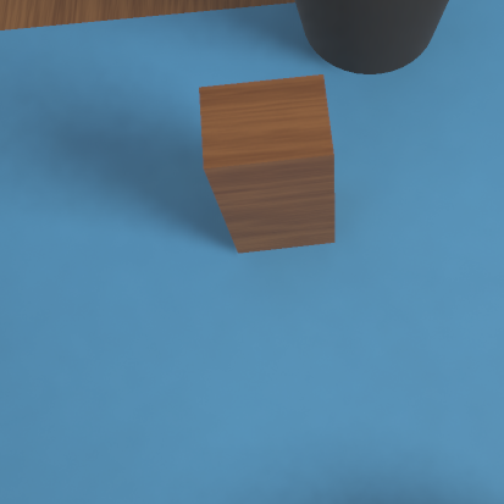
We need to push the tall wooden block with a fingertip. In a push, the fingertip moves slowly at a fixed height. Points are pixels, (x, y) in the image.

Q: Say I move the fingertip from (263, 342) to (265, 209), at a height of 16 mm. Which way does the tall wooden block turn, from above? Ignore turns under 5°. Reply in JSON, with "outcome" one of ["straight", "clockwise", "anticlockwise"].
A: {"outcome": "clockwise"}
